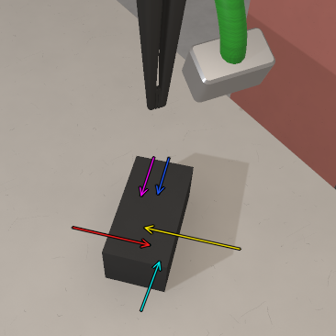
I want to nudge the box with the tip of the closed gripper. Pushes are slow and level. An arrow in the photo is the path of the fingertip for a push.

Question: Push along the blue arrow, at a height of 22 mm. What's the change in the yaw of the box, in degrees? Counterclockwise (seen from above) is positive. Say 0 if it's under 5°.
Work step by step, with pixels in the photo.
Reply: The push goes from [168, 158] to [158, 193].
In the photo, it goes mostly down.
The center of mass is at [150, 221].
The push's line passes through the center of mass.
Pushing down, through the center of mass, slides it with almost no turn.
Answer: 0
